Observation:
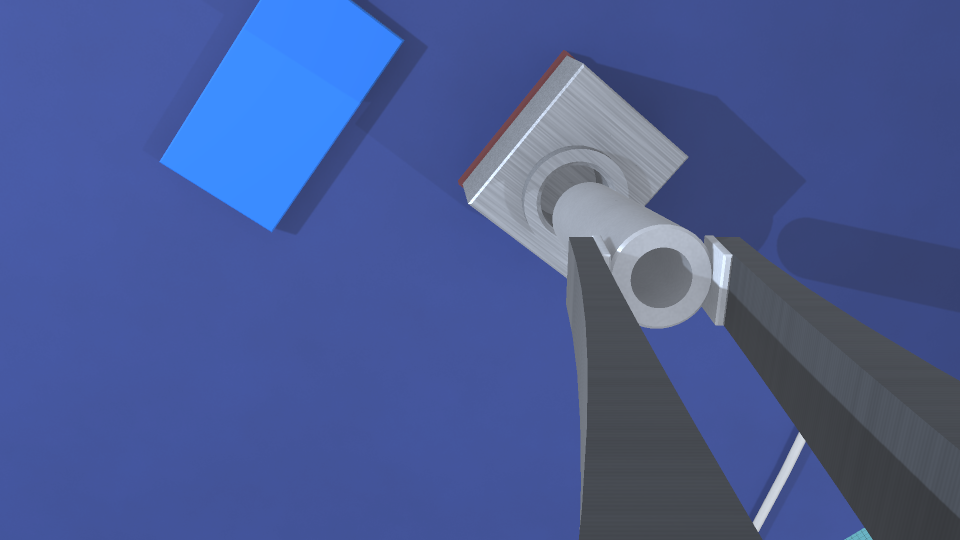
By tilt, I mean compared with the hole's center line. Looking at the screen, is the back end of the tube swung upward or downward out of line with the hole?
upward
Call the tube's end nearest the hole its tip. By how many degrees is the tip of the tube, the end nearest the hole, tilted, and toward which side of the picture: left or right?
2.4° to the right
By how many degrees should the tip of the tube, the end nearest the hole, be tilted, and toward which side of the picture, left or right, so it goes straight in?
2.4° to the left
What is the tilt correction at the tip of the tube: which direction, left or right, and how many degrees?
Left, 2.4°
